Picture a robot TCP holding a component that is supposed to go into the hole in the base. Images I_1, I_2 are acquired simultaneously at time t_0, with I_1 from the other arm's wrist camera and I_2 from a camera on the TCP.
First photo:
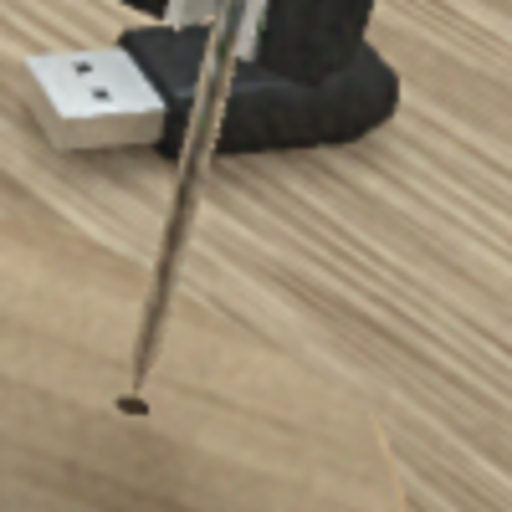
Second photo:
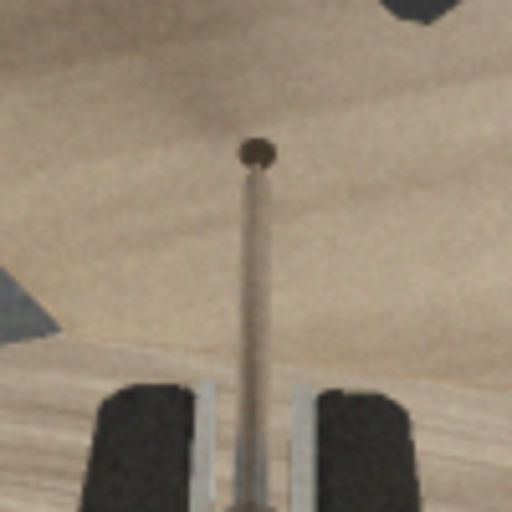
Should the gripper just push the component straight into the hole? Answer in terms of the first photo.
Yes. It's lined up and straight, so slide it straight in.
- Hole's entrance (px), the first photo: [132, 405]
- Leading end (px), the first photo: [135, 390]
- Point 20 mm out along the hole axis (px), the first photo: [197, 156]
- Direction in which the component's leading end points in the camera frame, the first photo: [-0.14, 0.83, 0.54]
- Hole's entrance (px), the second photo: [257, 153]
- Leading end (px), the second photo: [256, 162]
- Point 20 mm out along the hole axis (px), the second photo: [252, 327]
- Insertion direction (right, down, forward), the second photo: [0.01, -0.66, 0.75]
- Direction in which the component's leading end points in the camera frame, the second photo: [0.01, -0.66, 0.75]
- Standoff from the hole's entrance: 1.4 mm
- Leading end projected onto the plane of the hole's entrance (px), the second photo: [257, 151]
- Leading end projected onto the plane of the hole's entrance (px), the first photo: [131, 406]

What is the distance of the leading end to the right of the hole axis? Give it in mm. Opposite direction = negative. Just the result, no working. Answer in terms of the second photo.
0.0
